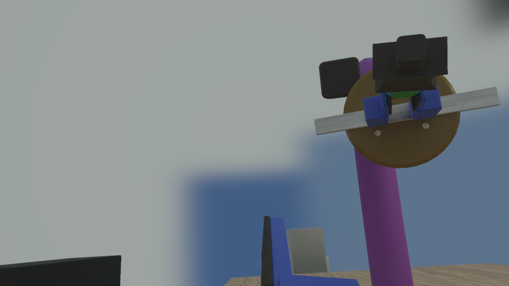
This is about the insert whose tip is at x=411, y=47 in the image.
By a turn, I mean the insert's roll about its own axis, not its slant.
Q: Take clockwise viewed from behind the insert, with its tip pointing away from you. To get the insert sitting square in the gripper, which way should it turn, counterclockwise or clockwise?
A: clockwise
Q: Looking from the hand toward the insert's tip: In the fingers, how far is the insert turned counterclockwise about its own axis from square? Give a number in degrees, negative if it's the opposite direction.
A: +8
